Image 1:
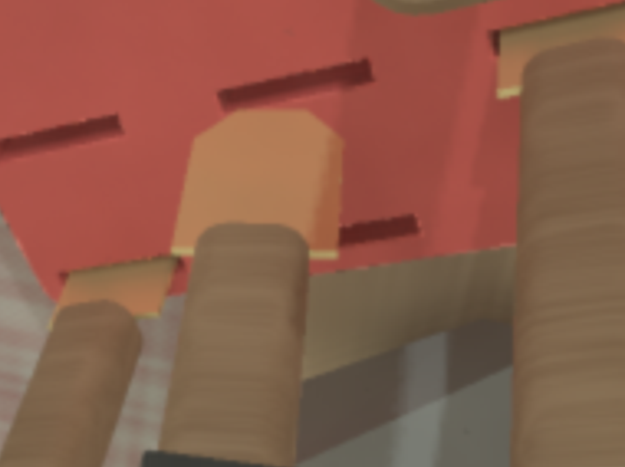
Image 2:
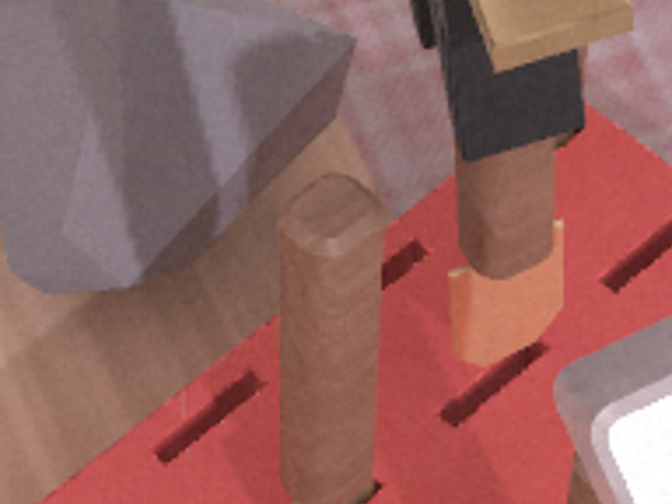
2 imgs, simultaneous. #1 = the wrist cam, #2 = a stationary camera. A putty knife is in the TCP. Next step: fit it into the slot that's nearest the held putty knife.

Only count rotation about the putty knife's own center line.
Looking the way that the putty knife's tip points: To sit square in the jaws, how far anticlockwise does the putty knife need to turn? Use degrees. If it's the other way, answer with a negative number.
-13
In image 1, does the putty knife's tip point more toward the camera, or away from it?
away
